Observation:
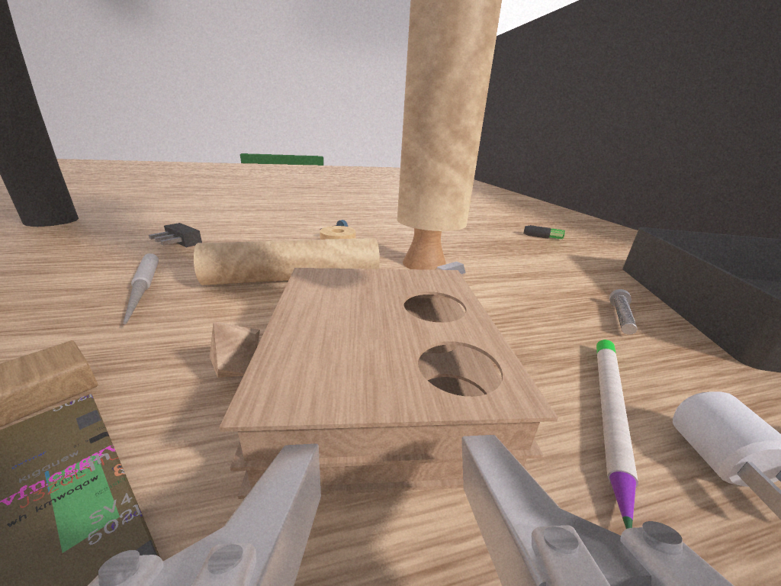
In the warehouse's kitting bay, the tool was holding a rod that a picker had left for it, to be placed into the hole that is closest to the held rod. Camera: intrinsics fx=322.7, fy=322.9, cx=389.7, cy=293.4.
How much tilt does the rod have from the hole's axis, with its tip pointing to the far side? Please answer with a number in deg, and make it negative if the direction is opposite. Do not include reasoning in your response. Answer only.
-1
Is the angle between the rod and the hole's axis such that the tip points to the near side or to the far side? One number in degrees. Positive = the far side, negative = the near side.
-1
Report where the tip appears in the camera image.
[431, 221]
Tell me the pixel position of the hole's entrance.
[434, 305]
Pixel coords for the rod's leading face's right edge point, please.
[466, 224]
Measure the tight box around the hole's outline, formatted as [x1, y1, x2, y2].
[403, 291, 466, 322]
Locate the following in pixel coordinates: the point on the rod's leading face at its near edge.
[429, 230]
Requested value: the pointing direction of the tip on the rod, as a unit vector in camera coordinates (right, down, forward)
[-0.05, 0.90, 0.44]
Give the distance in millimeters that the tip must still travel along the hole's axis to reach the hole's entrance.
39 mm
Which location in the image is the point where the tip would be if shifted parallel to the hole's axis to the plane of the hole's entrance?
[422, 303]
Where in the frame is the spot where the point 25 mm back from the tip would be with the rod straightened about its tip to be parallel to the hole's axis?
[438, 157]
